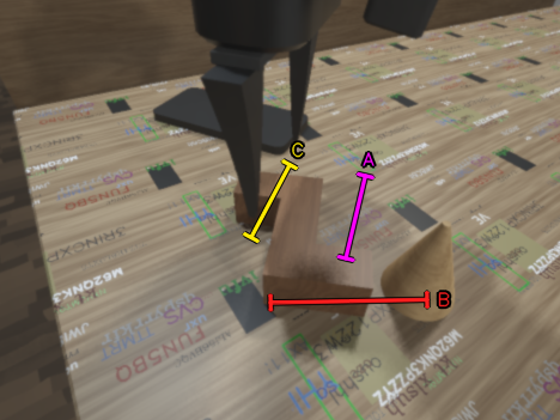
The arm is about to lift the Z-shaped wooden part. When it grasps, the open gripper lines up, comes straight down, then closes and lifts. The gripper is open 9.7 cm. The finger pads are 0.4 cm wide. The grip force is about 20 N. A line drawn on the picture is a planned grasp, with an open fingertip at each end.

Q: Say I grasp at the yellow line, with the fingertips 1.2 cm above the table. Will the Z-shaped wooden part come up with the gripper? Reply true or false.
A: true
